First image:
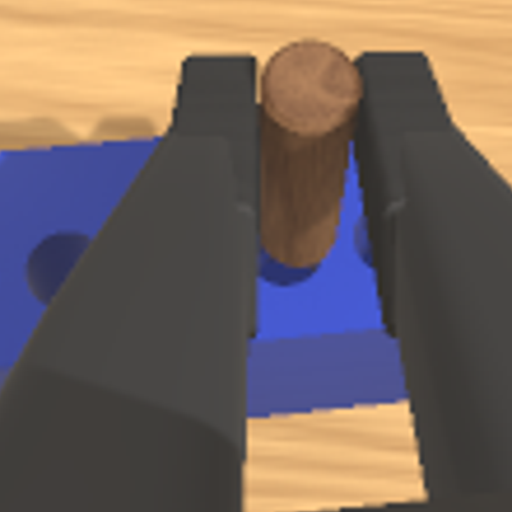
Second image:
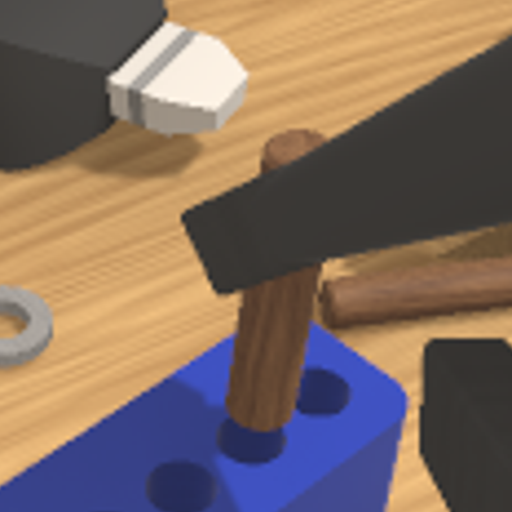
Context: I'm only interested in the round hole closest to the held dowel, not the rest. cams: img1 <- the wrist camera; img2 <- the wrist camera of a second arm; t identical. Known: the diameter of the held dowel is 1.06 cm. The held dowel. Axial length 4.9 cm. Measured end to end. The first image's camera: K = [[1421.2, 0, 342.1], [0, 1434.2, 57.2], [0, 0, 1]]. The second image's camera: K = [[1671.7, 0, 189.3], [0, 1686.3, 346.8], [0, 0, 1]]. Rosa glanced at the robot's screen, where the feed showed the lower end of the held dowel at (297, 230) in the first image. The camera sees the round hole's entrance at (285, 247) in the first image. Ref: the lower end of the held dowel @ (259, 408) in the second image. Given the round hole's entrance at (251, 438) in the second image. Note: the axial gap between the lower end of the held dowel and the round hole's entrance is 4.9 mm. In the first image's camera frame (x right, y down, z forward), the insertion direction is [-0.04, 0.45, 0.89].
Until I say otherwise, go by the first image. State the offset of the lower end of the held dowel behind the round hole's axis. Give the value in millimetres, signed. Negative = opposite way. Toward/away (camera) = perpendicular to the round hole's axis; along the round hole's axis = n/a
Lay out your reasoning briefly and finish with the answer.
The first image: tip at (297, 230), round hole at (285, 247)
The second image: tip at (259, 408), round hole at (251, 438)
Let g be the gap along the axis, d the offset away from the first image's camera, and s the offset to the right in the first image
s ≈ 1.7 mm
In the first image it looks 2.3 mm out along the axis: 0.33 g + 0.95 d - 0.01 s = 2.3
In the second image it looks 4.6 mm out along the axis: 0.69 g + 0.53 d + 0.5 s = 4.6
Solving: g = 4.9 mm, d = 0.8 mm
Final answer: 0.8
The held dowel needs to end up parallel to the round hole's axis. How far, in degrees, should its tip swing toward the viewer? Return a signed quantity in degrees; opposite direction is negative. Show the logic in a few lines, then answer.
If it were straight, the held dowel would be seen about 20° from end-on
It's seen about 18° from end-on
Its tail end leans 20 - 18 = 2° toward the viewer, so its tip points away from the viewer
Final answer: 2
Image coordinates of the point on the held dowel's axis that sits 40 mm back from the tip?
(307, 117)
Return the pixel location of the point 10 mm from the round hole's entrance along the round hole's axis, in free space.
(285, 222)
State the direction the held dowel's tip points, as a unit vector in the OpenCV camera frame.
[-0.06, 0.42, 0.91]
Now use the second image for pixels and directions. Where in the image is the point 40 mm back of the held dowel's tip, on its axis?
(294, 204)
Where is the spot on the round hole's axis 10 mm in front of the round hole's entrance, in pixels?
(256, 392)
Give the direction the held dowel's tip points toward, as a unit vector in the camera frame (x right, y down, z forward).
[-0.09, 0.71, 0.70]
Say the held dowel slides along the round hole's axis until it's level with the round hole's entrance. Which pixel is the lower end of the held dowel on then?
(256, 430)
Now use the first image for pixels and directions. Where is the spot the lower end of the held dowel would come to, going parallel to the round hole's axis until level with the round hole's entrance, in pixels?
(297, 242)
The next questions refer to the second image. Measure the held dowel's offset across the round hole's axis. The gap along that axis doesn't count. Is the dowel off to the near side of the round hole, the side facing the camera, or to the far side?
far
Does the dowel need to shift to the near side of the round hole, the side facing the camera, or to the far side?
near
